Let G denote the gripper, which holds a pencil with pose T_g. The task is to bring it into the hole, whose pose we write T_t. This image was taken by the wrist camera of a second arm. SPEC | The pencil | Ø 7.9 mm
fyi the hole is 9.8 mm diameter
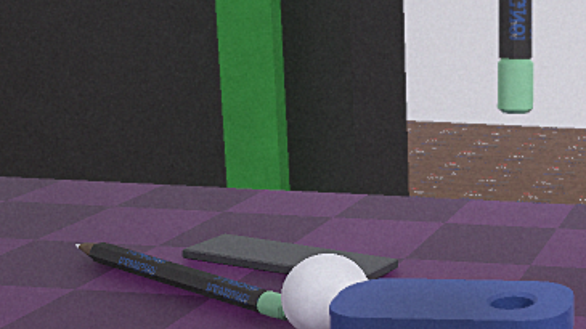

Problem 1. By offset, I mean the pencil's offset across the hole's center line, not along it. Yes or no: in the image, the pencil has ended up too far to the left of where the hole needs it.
No

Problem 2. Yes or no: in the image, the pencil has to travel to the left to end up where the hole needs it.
Yes

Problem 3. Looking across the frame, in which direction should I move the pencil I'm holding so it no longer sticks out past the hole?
To the left.
